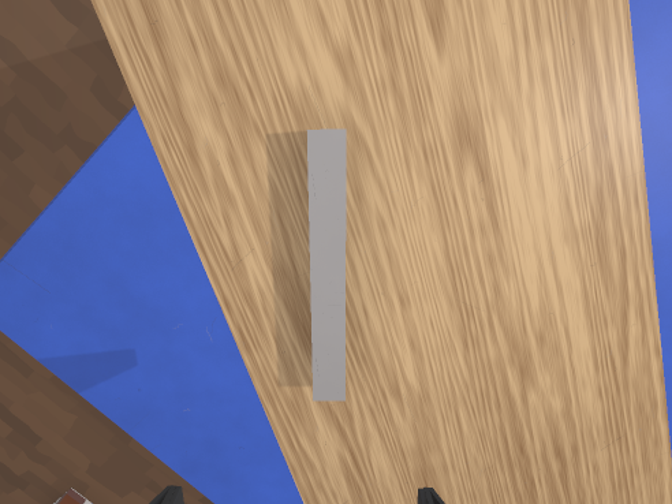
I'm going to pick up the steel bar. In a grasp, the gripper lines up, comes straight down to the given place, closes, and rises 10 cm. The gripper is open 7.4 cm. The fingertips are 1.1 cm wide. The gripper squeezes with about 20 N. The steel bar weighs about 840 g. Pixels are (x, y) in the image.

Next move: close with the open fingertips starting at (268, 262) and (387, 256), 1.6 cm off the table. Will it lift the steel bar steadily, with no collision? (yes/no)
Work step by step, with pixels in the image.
Way in: clear.
The fingers overlap it by 1.4 cm from their tips.
Width at the pads: 2.1 cm
Once gripped, the pads press on it head-on.
Weight: about 840 g
Center of mass: (328, 271), 0.8 cm horizontally from the middle of where it's gripped
The pads can hold that.
Answer: yes
